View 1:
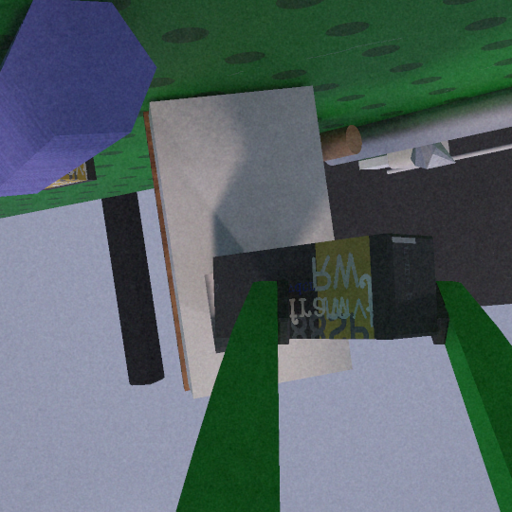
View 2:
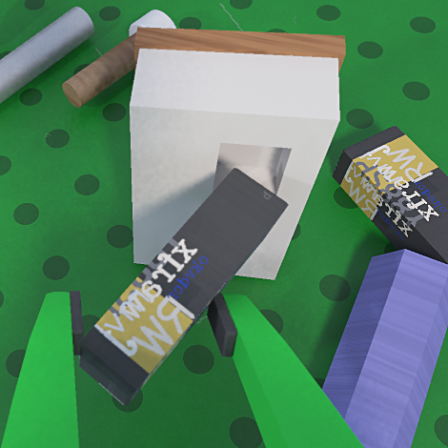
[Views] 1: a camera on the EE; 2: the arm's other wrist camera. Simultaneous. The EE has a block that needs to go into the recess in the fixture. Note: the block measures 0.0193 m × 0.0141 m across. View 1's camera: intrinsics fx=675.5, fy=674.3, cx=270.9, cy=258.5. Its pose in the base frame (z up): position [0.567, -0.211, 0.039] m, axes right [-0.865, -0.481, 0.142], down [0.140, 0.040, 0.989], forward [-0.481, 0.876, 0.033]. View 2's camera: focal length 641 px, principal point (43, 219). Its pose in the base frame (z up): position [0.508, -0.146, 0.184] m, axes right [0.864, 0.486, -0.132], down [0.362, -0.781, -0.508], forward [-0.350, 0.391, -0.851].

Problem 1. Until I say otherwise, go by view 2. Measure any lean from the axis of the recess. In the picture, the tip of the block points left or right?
right
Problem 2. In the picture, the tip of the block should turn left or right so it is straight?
left
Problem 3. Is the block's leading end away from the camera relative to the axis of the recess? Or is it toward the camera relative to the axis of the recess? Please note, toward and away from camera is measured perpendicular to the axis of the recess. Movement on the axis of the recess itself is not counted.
away
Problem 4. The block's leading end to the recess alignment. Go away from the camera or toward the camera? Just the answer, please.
toward
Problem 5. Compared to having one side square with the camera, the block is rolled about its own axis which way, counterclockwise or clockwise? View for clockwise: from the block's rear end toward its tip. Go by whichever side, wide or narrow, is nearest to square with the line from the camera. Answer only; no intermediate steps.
counterclockwise
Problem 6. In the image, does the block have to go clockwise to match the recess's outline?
No.
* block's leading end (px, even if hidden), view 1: (235, 296)
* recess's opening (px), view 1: (239, 309)
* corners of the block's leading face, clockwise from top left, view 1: (213, 260), (253, 261), (256, 331), (216, 334)
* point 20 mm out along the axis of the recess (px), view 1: (252, 316)
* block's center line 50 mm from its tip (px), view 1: (399, 286)
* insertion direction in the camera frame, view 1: [-0.19, -0.01, 0.98]
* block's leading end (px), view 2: (251, 203)
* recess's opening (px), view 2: (249, 171)
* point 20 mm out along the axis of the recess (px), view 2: (245, 246)
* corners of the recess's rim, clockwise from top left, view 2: (220, 142), (291, 148), (275, 198), (212, 192)
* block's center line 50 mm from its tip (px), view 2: (115, 363)
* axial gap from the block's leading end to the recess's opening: 6 mm
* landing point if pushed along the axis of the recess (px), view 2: (252, 181)
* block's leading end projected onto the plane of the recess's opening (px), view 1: (232, 295)
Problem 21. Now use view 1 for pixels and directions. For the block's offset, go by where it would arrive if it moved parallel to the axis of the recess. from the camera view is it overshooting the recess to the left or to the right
to the left
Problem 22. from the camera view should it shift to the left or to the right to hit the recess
to the right
